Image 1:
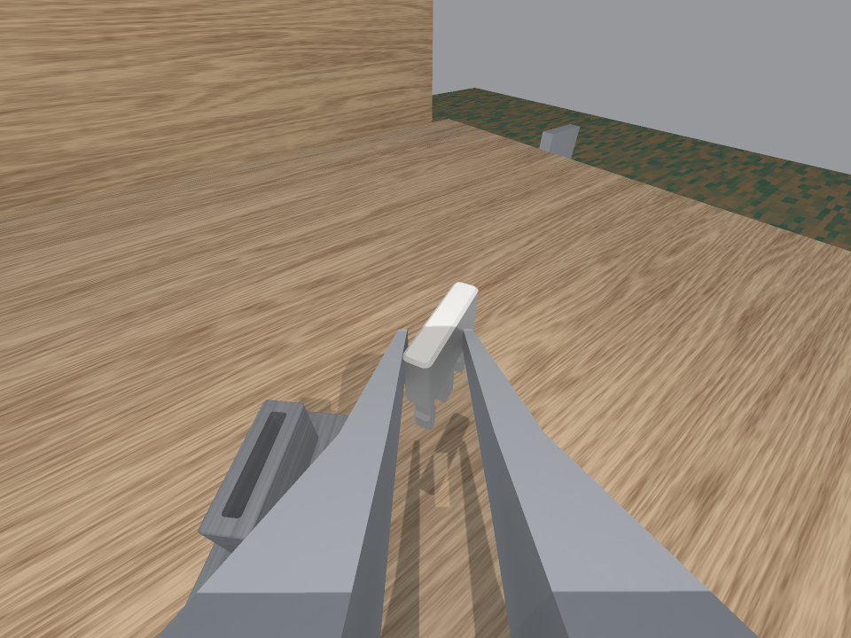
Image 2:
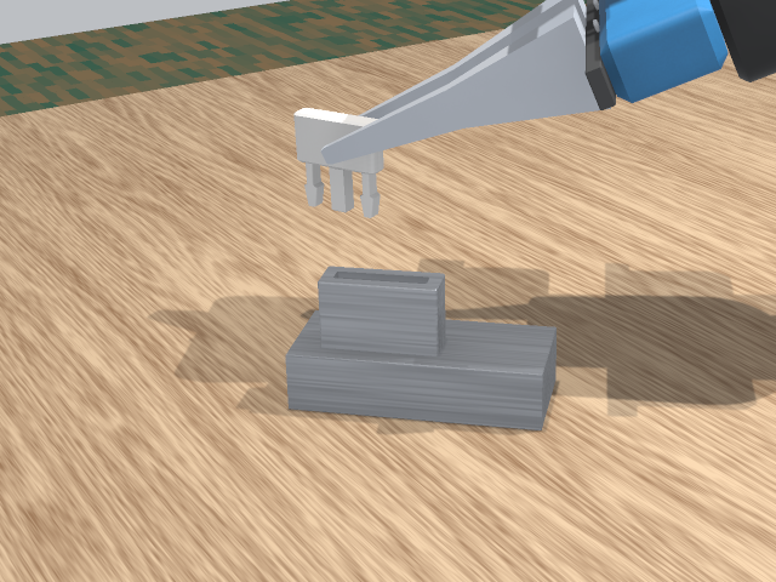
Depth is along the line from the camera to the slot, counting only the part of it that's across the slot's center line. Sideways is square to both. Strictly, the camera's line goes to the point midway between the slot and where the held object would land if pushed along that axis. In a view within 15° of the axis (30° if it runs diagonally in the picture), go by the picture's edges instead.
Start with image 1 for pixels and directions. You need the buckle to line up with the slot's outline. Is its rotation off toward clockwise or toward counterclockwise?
It's off toward clockwise.
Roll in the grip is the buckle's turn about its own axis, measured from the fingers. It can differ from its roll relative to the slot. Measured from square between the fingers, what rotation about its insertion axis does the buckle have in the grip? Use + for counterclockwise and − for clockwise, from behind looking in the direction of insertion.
-27°
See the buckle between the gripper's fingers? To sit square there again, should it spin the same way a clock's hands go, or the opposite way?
It should spin the opposite way to a clock's hands, by 27°.
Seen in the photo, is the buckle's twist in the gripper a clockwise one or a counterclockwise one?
It's a clockwise twist.
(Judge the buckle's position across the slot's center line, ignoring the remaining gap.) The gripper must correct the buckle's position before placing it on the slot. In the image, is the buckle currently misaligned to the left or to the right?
To the right
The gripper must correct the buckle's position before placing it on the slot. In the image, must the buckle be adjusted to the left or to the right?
To the left
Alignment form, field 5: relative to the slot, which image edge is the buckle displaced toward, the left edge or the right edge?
Right edge
